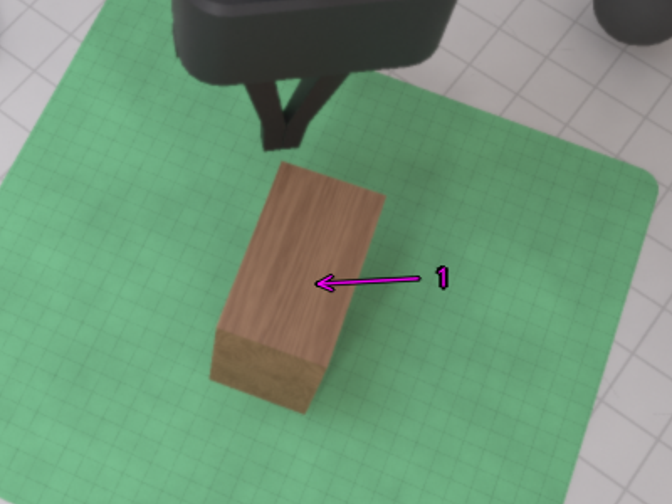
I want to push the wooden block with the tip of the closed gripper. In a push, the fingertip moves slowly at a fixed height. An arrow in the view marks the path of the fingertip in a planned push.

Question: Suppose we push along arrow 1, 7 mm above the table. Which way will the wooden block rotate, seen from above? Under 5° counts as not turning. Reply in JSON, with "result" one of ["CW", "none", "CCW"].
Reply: {"result": "CCW"}
